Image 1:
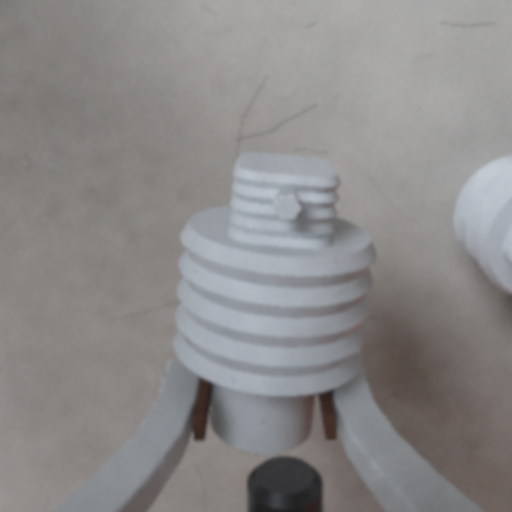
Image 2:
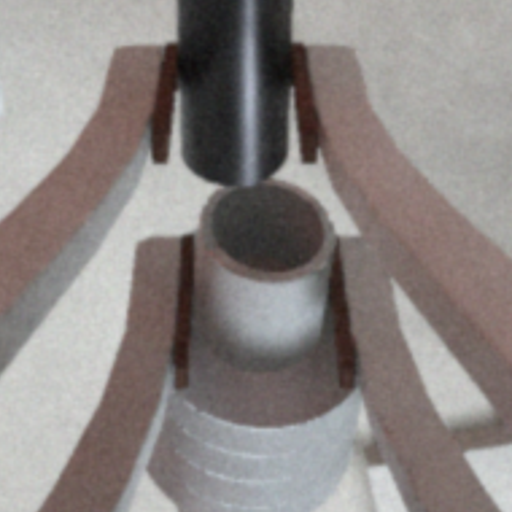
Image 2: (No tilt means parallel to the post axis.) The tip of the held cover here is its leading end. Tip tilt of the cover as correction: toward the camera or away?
As correction, the tip should be tilted 2° toward the camera.
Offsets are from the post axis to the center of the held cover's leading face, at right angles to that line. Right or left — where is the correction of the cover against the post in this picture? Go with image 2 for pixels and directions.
Left
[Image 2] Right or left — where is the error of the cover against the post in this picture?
Right
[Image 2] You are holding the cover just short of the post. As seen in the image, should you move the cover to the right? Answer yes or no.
No
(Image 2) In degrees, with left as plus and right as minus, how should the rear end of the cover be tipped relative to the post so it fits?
-5°
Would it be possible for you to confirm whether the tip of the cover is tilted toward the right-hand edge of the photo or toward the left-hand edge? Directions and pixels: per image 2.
It is tilted toward the right-hand edge.
